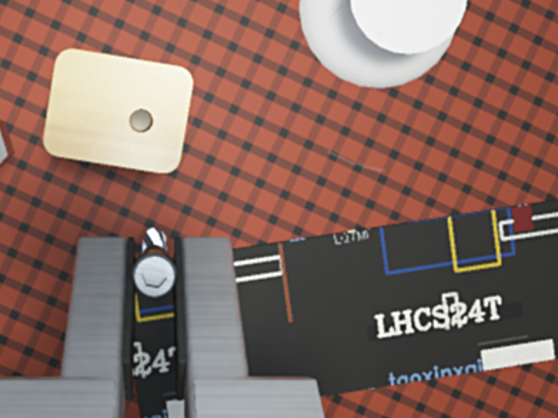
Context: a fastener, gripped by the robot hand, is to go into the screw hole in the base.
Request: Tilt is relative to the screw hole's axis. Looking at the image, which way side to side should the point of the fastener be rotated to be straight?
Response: Left

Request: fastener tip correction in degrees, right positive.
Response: -1.9

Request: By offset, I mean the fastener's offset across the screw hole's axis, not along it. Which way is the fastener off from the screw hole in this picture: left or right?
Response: right

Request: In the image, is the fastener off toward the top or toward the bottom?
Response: Bottom

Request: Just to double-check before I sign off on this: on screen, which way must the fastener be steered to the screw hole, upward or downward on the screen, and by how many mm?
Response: Upward, 32.8 mm

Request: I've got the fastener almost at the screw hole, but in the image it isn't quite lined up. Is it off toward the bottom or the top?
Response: bottom
